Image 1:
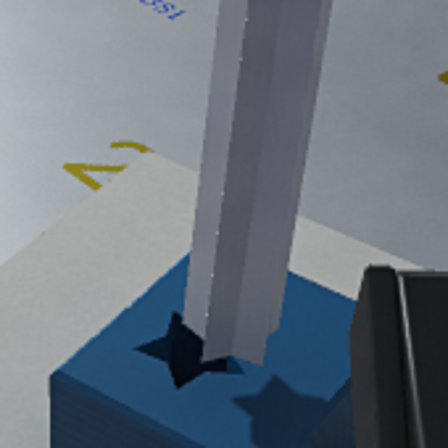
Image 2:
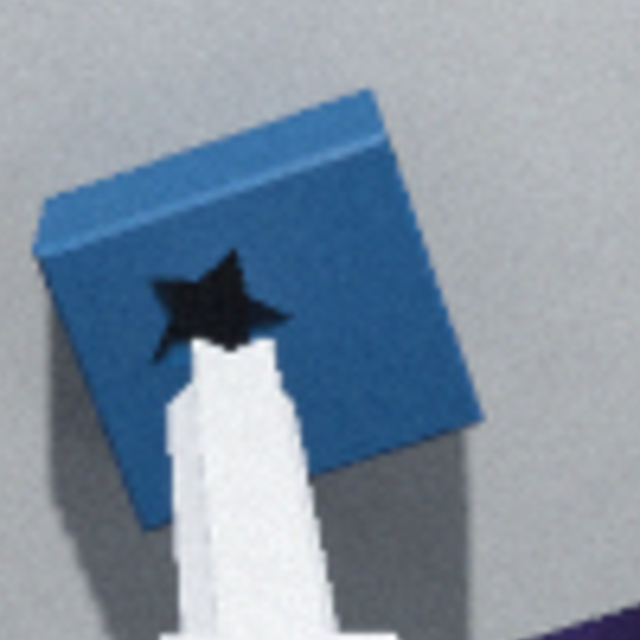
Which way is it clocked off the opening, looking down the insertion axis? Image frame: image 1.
Clockwise
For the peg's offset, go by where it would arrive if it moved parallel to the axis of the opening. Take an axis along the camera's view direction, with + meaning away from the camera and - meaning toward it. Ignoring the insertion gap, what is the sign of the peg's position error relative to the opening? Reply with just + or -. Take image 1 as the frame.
-
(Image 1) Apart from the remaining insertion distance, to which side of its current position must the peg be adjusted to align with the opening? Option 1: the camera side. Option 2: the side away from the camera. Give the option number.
2
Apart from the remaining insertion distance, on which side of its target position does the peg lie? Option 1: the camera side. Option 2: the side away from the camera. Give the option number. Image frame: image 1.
1
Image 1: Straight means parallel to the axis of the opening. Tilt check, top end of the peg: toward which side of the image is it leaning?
Right
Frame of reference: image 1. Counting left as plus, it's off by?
-4 mm
